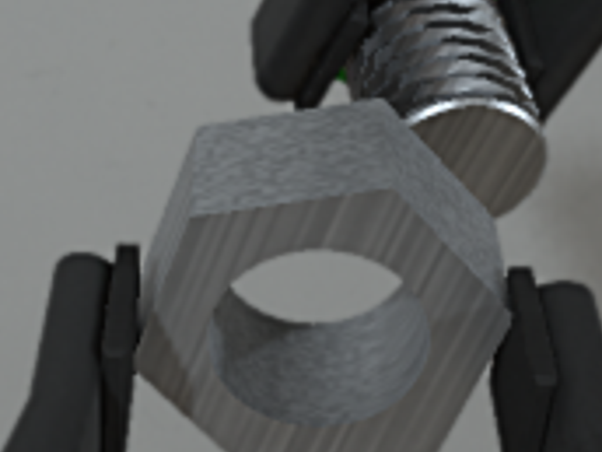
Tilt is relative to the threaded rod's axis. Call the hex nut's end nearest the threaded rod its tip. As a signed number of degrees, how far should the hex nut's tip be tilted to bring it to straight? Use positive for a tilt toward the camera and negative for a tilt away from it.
+11°

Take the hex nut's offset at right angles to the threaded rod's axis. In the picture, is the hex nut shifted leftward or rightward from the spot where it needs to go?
It's shifted leftward.

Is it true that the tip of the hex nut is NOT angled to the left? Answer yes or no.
yes

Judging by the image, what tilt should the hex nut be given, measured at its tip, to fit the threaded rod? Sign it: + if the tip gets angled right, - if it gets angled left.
-4°

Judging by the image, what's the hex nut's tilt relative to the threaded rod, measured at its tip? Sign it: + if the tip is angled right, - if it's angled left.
4°
